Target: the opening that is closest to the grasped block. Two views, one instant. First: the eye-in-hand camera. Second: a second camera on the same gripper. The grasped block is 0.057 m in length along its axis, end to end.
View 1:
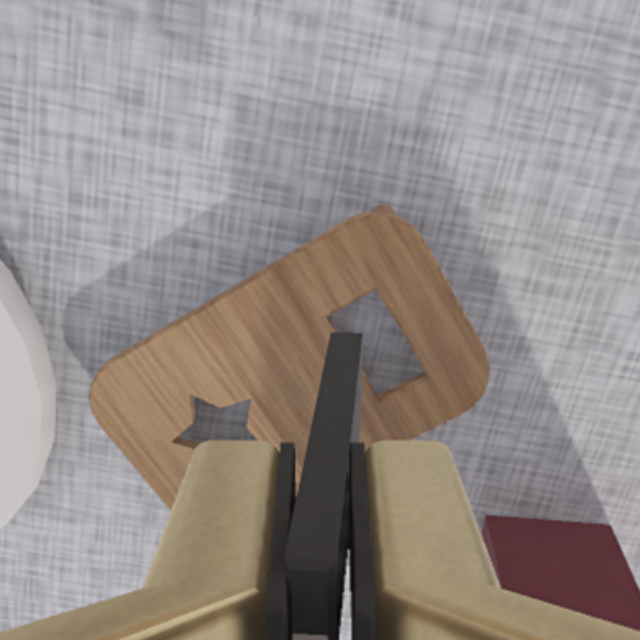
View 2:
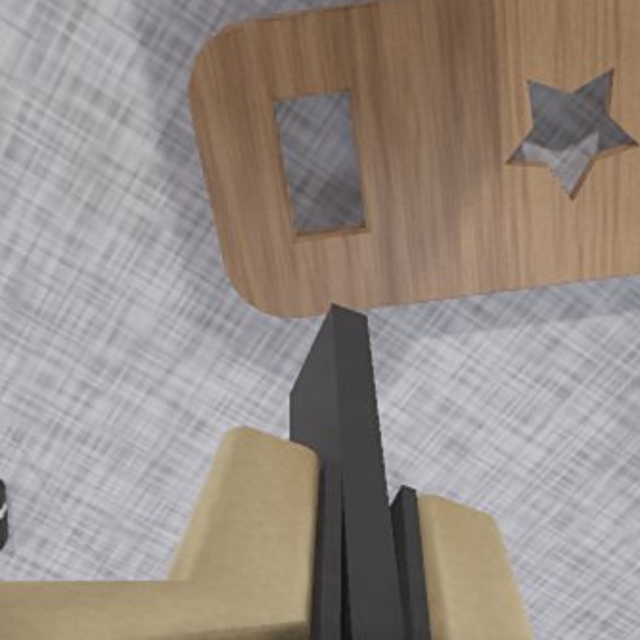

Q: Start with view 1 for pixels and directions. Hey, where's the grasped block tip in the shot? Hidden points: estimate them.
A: (346, 375)

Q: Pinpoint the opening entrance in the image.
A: (377, 348)

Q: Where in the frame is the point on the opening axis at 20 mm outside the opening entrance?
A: (380, 396)

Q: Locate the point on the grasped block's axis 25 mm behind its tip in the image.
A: (334, 456)

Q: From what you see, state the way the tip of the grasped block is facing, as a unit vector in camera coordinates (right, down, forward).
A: [0.08, -0.47, 0.88]

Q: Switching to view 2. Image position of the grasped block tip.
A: (327, 352)

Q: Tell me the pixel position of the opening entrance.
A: (320, 168)

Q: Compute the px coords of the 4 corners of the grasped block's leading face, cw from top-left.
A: (334, 306), (359, 315), (319, 396), (296, 388)

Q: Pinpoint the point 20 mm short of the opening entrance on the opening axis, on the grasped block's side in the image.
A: (318, 218)

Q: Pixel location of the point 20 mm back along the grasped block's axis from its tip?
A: (331, 447)

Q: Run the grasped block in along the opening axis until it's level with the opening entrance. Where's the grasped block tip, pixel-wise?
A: (330, 247)

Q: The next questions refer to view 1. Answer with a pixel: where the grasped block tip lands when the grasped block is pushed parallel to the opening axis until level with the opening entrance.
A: (347, 294)

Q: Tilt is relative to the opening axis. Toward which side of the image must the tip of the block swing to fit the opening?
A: Left

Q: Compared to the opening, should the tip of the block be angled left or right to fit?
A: Left.

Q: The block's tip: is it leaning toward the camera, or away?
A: away

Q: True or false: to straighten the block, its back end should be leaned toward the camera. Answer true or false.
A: false

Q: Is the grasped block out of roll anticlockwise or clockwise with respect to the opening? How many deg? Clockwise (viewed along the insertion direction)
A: 31° clockwise

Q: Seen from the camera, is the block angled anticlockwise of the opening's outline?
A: No

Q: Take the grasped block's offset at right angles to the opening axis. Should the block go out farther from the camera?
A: Yes

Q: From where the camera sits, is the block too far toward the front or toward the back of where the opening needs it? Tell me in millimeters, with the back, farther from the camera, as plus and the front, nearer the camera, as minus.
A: -10.9 mm
